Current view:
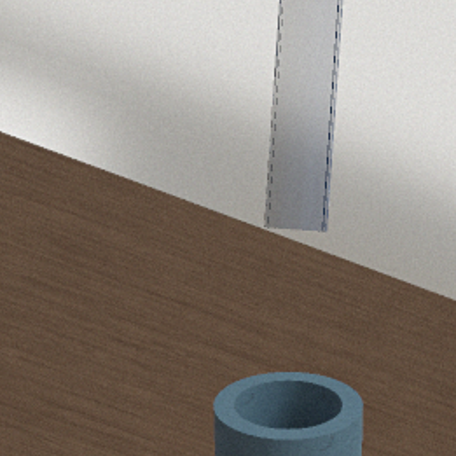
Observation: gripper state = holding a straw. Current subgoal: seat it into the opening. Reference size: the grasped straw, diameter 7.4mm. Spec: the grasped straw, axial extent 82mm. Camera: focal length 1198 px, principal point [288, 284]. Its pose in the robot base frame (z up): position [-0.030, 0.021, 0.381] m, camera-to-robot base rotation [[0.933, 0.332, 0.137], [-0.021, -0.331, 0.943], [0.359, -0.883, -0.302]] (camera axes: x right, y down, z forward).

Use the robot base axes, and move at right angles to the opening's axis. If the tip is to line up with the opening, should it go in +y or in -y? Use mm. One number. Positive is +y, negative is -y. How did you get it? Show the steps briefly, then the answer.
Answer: Move right ≈ -0.8 mm, along [0.93, -0.02, 0.36]
Move away from the camera ≈ -12.7 mm, along [0.01, 1.00, 0.04]
y: -0.8 × -0.02 + -12.7 × 1.0 = -12.7 mm
Final answer: -12.7
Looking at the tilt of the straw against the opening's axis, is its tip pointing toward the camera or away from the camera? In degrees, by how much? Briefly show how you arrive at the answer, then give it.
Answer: If it were straight, the straw would be seen about 72° from end-on
It's seen about 89° from end-on
Its back end leans 89 - 72 = 17° away from the camera, so its tip points toward the camera
Final answer: Toward, 17°
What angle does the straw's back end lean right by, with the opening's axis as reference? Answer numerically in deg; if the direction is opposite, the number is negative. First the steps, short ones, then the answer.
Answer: Tip at [295, 229]
20 mm back along its center line: [307, 57]
If it were straight, that would be at [296, 58]
The difference has a component of 11.6 px right
At about 8.77 px/mm, that's 11.6 / 8.77 = 1.3 mm
Its back end leans asin(1.3 / 20) = 4° that way, so its tip points left
Final answer: 4
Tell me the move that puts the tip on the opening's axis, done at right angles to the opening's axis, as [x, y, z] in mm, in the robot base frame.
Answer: [-0.9, -12.7, -0.7]
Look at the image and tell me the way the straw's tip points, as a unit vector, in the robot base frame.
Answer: [0.28, -0.27, -0.92]
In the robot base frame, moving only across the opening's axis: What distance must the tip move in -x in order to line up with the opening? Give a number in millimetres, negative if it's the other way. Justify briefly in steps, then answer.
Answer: Move right ≈ -0.8 mm, along [0.93, -0.02, 0.36]
Move away from the camera ≈ -12.7 mm, along [0.01, 1.00, 0.04]
x: -0.8 × 0.93 + -12.7 × 0.01 = -0.9 mm
Final answer: 0.9
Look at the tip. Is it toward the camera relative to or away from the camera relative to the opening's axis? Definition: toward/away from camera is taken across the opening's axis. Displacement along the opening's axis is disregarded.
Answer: Away
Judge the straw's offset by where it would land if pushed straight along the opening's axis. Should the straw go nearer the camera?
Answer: Yes
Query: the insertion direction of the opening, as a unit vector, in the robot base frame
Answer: [0.36, 0.03, -0.93]
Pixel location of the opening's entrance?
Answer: [288, 403]
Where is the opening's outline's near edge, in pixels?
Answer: [288, 429]
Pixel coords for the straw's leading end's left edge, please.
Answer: [264, 227]
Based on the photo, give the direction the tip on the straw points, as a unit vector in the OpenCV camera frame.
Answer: [-0.07, 1.00, 0.06]
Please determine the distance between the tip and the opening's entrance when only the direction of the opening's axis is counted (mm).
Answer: 16.5 mm
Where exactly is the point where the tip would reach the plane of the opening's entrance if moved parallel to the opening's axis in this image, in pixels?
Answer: [295, 356]
